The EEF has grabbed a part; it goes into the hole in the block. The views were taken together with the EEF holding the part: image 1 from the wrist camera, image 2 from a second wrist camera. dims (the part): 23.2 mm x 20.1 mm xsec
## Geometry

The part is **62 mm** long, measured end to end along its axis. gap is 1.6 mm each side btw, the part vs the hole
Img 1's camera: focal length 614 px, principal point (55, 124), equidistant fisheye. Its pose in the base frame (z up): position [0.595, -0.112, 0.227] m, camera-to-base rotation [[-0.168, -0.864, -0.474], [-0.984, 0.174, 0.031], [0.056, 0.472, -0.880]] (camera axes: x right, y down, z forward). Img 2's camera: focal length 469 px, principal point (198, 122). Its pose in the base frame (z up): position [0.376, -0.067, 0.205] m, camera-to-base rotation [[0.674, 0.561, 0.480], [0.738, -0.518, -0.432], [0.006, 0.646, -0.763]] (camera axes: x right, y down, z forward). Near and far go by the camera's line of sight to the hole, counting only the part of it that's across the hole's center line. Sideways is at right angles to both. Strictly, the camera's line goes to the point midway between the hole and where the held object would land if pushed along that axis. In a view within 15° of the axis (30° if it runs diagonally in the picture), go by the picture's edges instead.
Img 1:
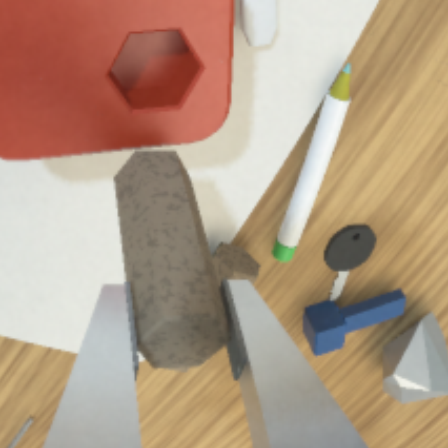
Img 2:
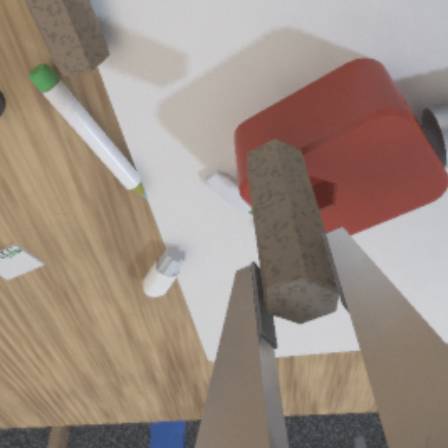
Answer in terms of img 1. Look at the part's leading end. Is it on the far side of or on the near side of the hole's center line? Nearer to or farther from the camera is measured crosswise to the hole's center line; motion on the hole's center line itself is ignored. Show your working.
Img 1: leading end at (151, 175), hole at (155, 72)
Img 2: leading end at (273, 162), hole at (306, 198)
Let g be the gap along the axis, d the offset away from img 1's camera, and s the offset to the right in img 1
s ≈ -12.5 mm
In img 1 it looks 27.0 mm out along the axis: 0.44 g + 0.89 d + 0.07 s = 27.0
In img 2 it looks -15.8 mm out along the axis: 0.77 g - 0.49 d + 0.41 s = -15.8
Solving: g = 4.6 mm, d = 29.0 mm
Final answer: Far side
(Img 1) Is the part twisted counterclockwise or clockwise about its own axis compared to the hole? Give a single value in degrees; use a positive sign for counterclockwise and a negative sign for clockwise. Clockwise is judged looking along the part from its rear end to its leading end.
-5
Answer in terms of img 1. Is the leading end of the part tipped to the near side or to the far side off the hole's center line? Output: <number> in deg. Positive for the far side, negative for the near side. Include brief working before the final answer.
Leading end at (151, 175)
50 mm back along its center line: (176, 305)
If it were straight, that would be at (191, 291)
The difference has a component of 9.5 px to the far side
At about 2.86 px/mm, that's 9.5 / 2.86 = 3.3 mm
Its rear end leans asin(3.3 / 50) = 4° that way, so its leading end points to the near side
Final answer: -4
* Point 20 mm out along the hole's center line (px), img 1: (171, 103)
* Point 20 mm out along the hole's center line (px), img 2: (315, 236)
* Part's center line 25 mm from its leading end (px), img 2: (283, 207)
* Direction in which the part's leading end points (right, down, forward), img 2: [0.00, -0.56, 0.83]
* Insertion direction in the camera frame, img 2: [-0.01, -0.65, 0.76]
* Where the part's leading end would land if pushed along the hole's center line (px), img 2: (272, 154)
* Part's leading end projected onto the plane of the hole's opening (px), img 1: (149, 167)
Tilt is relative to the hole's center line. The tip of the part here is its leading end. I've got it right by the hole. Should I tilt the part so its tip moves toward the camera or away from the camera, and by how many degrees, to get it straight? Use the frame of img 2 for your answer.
Tip toward the camera, 6°
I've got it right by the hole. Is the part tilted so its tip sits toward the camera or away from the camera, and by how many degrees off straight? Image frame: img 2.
Tip away from the camera, 6°
